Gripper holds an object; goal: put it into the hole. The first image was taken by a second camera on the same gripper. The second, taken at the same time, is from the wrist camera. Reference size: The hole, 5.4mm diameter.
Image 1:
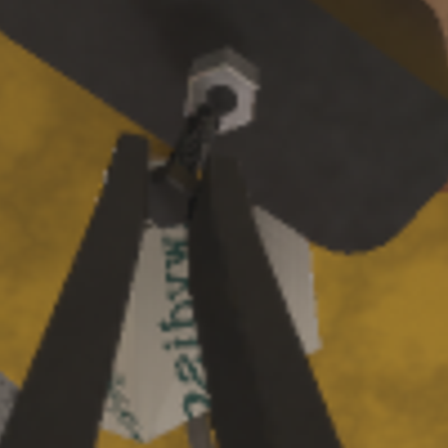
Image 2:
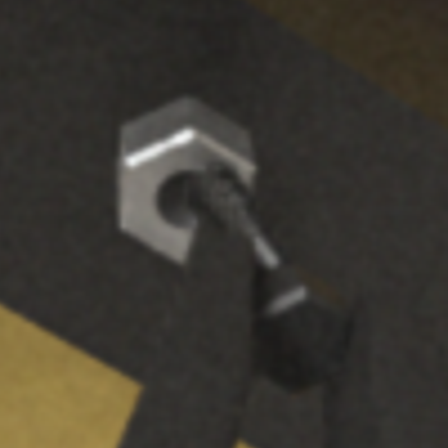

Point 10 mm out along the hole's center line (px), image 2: (194, 252)
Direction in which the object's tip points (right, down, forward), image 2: [-0.27, -0.43, 0.86]
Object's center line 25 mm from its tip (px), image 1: (170, 191)
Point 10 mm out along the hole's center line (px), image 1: (217, 128)
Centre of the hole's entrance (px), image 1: (220, 100)
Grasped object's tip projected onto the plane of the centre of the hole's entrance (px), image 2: (212, 178)
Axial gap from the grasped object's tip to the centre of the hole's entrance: 2 mm
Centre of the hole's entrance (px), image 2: (187, 199)
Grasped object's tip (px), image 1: (207, 116)
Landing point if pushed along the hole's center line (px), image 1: (207, 110)

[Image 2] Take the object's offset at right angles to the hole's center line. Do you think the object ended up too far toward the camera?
Yes

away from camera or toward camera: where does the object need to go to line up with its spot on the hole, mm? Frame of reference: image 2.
away from camera, 2 mm
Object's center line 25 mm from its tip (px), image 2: (286, 323)
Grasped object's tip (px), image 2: (213, 188)
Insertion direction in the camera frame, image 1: [0.04, -0.46, 0.88]

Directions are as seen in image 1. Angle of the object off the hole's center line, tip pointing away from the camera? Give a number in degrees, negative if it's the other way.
-1

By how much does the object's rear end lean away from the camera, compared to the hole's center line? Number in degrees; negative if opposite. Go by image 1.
1
